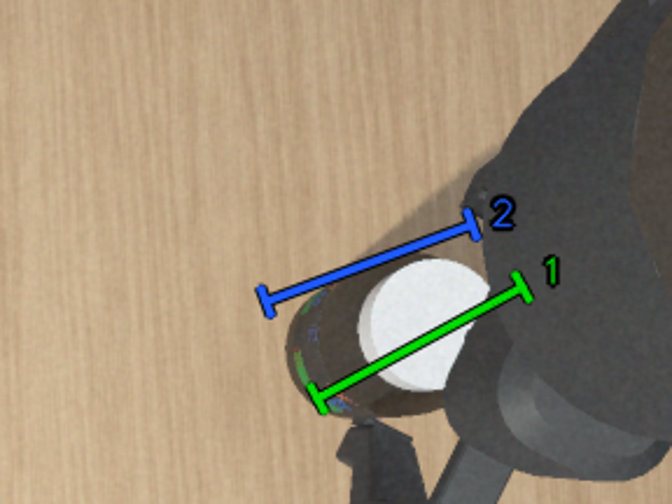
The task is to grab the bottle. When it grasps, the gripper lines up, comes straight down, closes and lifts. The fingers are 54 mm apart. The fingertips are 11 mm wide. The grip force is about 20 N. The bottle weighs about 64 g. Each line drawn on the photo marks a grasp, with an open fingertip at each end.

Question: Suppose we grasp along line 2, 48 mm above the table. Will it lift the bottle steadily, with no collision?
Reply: No.
